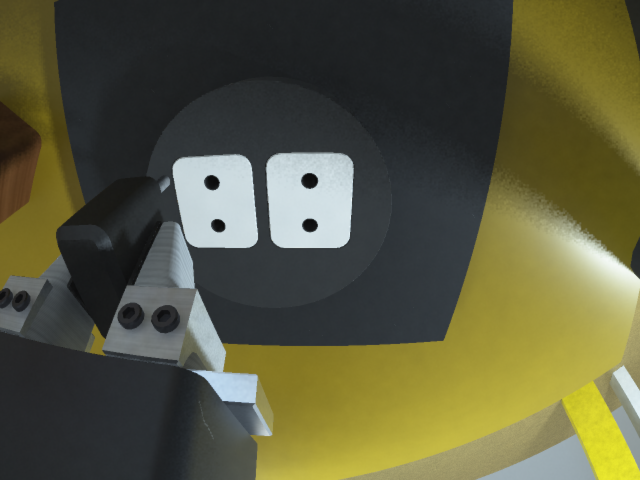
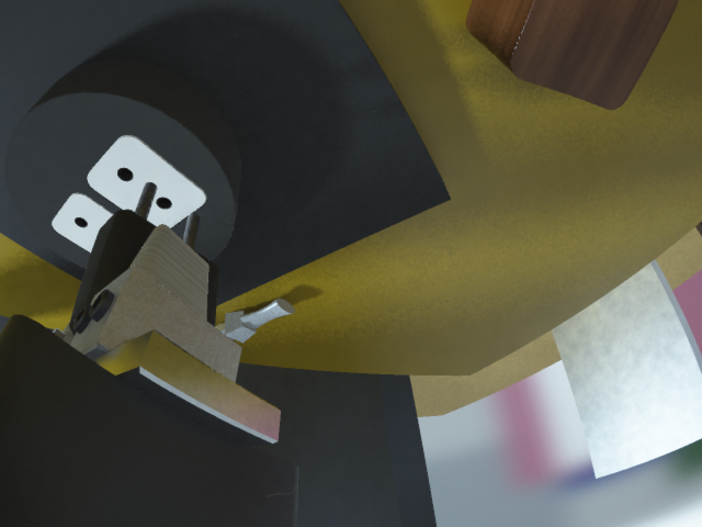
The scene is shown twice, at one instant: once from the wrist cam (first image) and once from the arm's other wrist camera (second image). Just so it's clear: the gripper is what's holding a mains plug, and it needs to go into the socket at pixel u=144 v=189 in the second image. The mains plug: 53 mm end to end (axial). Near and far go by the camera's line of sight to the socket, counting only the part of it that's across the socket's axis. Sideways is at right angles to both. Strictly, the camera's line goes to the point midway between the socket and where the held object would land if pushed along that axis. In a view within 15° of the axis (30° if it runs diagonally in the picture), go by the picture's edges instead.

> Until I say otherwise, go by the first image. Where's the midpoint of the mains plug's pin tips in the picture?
[170, 204]

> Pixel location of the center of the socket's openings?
[215, 204]

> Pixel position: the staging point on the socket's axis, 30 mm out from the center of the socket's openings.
[191, 244]

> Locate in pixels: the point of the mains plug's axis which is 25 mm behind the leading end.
[141, 238]

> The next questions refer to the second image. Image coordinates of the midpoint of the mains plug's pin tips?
[173, 201]

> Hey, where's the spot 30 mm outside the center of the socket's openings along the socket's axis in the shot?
[122, 255]

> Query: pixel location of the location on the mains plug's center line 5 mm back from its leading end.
[170, 212]

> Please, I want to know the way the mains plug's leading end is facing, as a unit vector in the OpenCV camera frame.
[-0.12, -0.81, 0.58]

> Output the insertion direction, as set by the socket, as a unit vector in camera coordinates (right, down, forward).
[-0.12, -0.81, 0.58]

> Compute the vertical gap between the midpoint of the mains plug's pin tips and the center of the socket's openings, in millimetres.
11.2

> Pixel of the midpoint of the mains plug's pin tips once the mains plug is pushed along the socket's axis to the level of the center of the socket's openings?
[180, 179]

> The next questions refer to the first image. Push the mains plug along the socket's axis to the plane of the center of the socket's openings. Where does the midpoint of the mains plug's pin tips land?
[180, 192]

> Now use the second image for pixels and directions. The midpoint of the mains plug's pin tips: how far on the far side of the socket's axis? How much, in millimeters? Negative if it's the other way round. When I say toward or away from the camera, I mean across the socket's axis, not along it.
-10.2

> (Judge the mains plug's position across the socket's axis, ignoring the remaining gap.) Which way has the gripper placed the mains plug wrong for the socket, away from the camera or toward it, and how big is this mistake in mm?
Toward the camera, 10.2 mm.

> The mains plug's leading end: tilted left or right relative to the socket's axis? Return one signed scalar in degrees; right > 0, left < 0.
0

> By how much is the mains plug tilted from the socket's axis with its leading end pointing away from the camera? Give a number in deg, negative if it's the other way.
0

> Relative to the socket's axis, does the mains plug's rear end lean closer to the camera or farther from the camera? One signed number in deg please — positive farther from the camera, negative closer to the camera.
0
